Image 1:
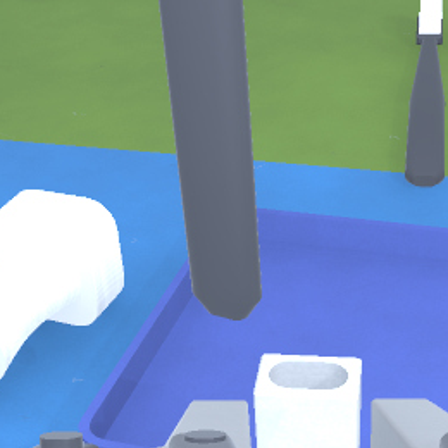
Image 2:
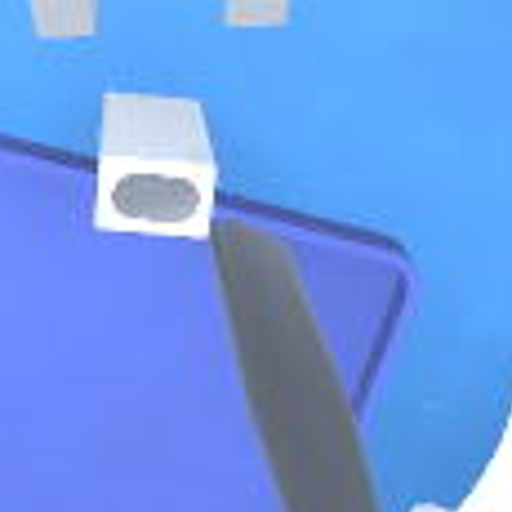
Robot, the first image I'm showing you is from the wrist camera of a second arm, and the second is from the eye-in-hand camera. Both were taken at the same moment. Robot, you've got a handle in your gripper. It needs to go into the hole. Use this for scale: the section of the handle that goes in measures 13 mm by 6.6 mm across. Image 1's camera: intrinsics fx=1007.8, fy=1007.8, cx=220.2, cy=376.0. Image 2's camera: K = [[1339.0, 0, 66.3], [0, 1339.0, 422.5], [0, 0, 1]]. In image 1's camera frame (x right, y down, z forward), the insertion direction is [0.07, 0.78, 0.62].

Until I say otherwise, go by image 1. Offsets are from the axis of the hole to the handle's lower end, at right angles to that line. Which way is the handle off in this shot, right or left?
It's off to the left.

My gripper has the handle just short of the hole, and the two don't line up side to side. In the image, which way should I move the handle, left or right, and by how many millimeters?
Right, 13.6 mm

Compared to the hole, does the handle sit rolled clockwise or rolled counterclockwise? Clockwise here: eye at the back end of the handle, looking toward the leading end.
clockwise

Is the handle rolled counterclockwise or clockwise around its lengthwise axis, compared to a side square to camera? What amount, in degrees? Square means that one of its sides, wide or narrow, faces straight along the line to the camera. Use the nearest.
clockwise, 32°

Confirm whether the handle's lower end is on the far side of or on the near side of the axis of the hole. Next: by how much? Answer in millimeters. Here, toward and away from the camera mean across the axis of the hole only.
far side, 3.9 mm

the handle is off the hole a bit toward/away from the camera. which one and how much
away, 3.9 mm

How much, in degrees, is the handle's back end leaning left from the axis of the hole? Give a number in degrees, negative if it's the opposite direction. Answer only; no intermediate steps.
1

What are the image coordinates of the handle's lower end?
(228, 311)

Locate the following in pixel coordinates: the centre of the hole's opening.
(308, 375)

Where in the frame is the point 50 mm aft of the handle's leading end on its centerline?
(203, 29)

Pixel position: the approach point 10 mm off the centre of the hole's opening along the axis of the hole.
(307, 330)

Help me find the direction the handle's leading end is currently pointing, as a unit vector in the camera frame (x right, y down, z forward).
[0.08, 0.78, 0.62]

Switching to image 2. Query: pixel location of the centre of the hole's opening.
(155, 198)

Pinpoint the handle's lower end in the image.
(247, 240)

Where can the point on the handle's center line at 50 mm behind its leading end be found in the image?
(288, 370)

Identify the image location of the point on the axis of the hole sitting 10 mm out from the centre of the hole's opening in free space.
(157, 216)

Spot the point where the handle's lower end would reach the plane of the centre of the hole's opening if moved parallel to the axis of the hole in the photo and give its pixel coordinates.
(240, 217)

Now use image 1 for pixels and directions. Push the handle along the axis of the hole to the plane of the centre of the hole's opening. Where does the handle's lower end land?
(232, 365)
